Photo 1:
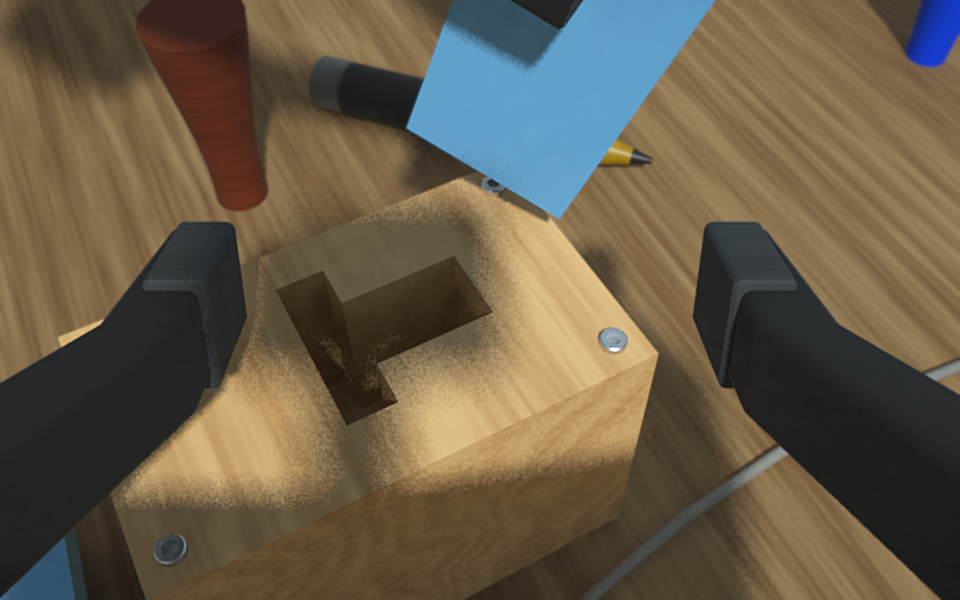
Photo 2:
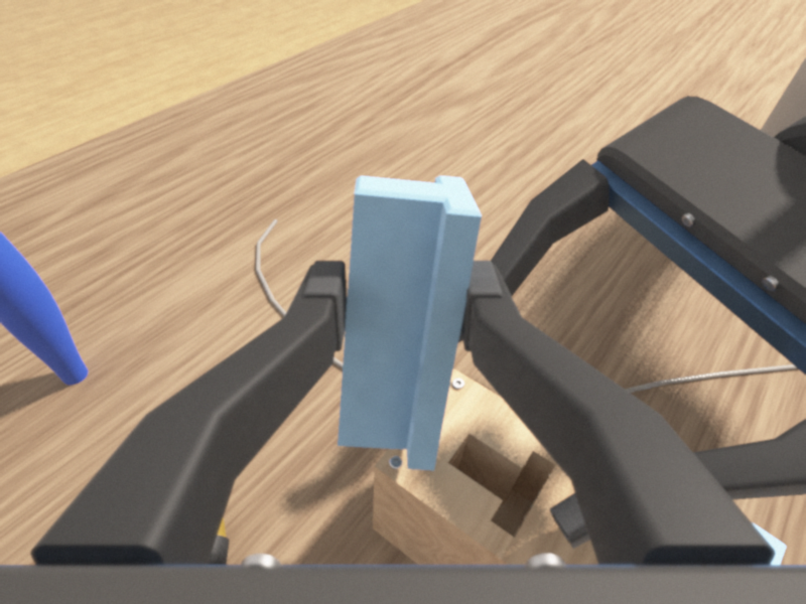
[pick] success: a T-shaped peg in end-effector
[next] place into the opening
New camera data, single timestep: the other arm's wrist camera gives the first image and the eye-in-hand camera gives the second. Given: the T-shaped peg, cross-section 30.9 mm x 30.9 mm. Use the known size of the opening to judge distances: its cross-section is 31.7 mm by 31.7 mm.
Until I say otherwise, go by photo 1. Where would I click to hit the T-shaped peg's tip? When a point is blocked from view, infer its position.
x=517, y=118
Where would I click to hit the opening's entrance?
x=393, y=317
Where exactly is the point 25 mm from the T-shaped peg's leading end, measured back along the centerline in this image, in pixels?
x=565, y=28
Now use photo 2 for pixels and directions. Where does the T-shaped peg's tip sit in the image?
x=384, y=435
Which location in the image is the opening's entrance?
x=496, y=472
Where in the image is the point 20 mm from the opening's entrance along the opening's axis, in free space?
x=507, y=447
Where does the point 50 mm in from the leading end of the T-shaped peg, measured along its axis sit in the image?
x=400, y=306
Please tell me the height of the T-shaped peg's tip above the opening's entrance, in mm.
15.1 mm
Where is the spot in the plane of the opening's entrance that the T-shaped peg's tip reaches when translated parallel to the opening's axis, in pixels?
x=383, y=455
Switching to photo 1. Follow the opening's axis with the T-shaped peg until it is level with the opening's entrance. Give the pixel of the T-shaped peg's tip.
x=515, y=177
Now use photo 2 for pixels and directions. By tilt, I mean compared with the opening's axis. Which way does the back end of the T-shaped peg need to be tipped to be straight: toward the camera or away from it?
The back end needs to be tipped toward the camera.
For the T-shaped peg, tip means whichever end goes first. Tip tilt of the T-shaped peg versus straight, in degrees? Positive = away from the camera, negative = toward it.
-20°
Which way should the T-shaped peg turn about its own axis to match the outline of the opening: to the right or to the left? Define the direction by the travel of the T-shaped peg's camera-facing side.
left
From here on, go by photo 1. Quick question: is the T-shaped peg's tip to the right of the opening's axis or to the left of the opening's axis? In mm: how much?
right, 23.6 mm
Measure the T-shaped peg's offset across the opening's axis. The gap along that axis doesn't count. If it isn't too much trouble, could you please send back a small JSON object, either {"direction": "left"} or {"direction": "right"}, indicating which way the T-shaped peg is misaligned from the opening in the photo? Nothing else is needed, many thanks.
{"direction": "right"}
